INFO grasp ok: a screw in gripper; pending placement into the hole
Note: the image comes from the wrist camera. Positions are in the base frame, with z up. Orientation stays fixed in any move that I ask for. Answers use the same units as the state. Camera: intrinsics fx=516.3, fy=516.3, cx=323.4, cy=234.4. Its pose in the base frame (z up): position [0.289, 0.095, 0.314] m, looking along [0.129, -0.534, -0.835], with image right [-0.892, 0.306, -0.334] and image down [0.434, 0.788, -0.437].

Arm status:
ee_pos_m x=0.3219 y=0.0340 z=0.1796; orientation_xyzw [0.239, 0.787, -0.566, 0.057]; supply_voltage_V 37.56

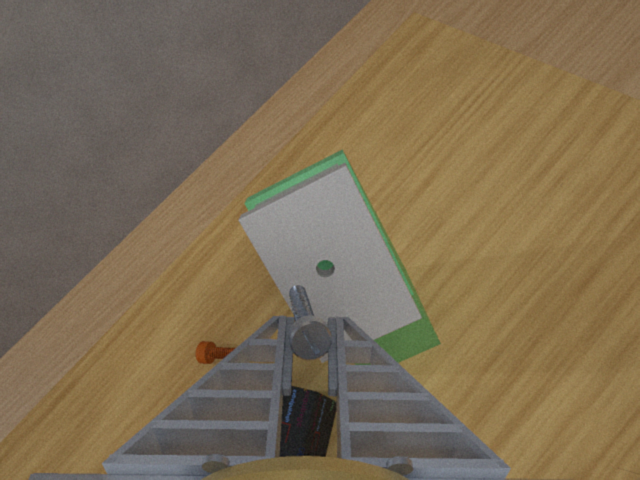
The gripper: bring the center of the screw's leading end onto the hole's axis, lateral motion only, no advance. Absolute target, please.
x=0.3149 y=0.0394 z=0.1734
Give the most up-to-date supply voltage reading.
37.56 V
